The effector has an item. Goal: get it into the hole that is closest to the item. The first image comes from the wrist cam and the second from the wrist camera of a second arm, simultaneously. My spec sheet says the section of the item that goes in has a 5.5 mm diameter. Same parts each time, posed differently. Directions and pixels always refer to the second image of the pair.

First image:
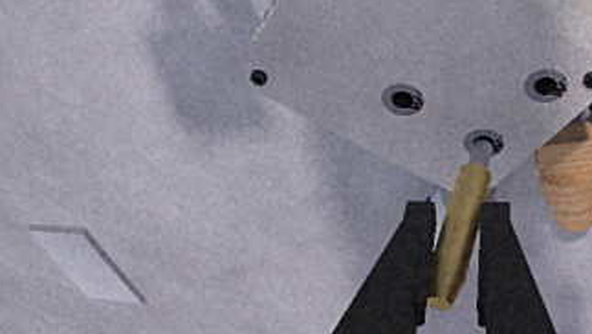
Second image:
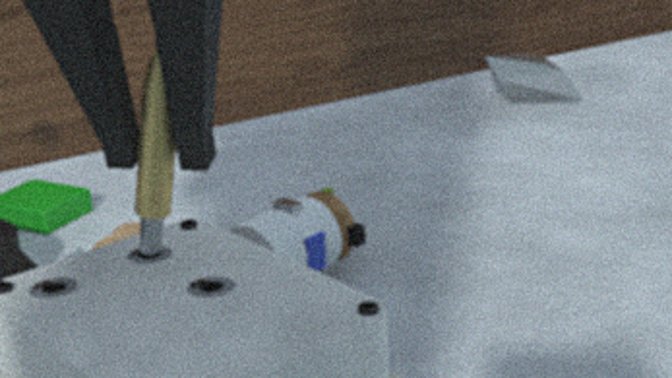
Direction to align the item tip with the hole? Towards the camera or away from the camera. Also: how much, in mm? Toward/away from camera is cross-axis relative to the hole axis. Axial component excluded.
0 mm
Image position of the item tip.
(149, 252)
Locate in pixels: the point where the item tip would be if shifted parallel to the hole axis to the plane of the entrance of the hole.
(150, 254)
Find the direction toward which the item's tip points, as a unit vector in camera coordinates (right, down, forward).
[-0.12, 0.90, 0.41]
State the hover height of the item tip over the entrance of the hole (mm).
0

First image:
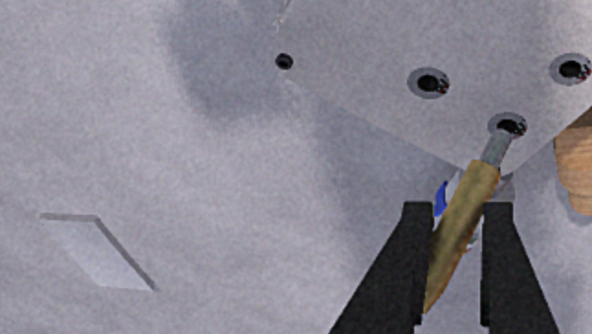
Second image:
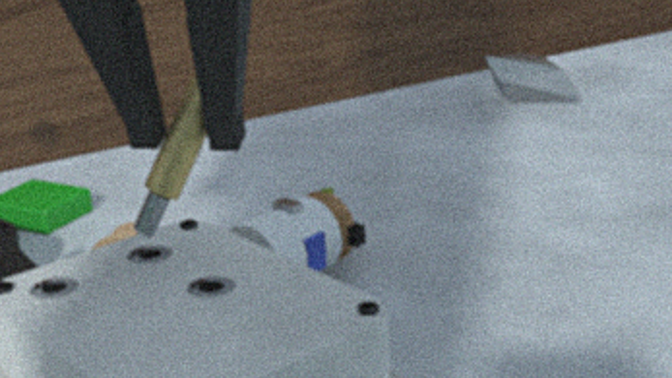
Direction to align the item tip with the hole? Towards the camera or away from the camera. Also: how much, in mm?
5 mm away
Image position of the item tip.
(142, 233)
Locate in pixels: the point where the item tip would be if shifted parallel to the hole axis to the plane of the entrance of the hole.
(146, 264)
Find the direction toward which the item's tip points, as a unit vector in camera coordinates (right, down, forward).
[-0.42, 0.90, 0.15]
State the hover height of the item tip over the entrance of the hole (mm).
8

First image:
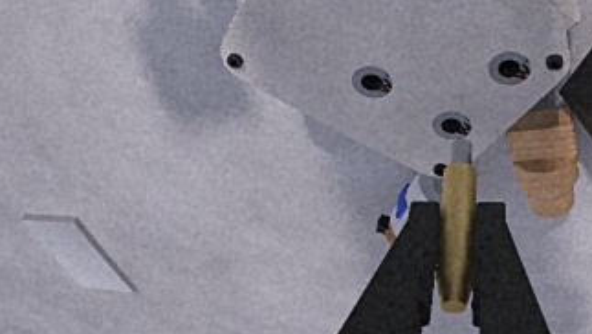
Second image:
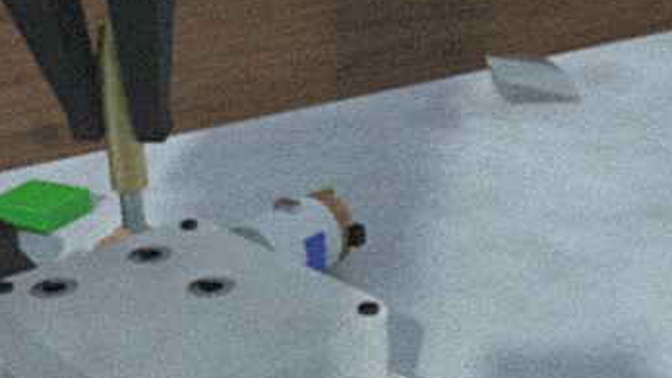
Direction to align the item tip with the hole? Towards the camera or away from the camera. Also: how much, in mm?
1 mm towards
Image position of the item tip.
(134, 229)
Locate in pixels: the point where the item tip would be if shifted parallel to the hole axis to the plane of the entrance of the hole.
(137, 253)
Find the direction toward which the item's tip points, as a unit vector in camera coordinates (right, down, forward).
[0.05, 0.93, 0.36]
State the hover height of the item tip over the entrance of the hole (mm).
6

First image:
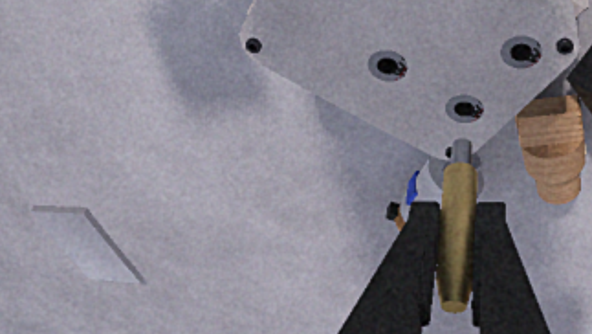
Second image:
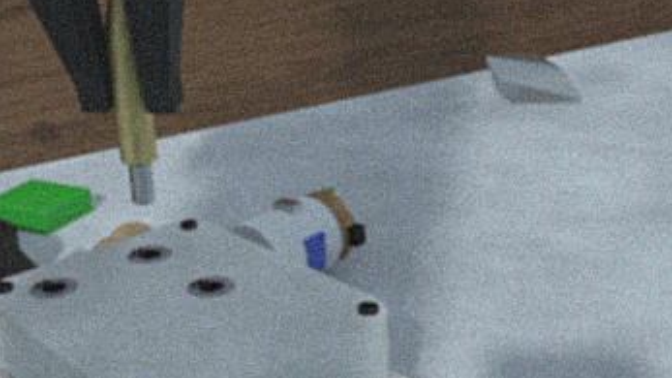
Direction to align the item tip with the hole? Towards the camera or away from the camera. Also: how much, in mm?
0 mm
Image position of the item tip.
(144, 202)
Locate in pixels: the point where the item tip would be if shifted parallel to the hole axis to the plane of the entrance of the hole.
(149, 254)
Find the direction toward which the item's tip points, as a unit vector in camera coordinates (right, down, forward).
[0.05, 0.93, 0.36]
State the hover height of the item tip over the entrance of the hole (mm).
14

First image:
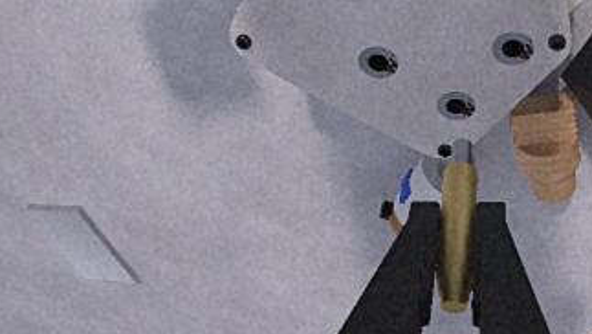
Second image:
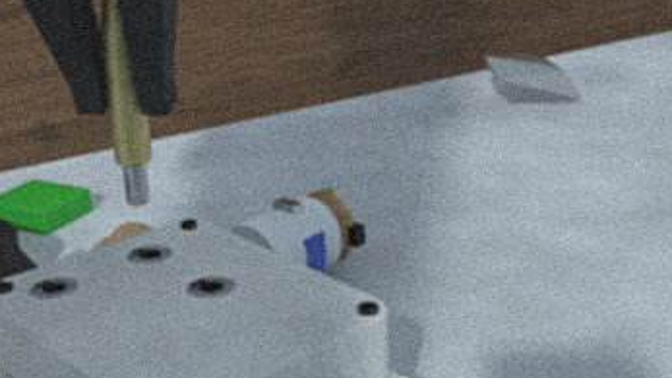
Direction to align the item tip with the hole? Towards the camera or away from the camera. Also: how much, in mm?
3 mm towards
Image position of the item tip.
(138, 203)
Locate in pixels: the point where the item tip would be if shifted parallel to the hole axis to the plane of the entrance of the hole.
(144, 250)
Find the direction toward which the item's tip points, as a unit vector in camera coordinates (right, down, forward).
[0.05, 0.93, 0.36]
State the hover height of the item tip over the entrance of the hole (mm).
12
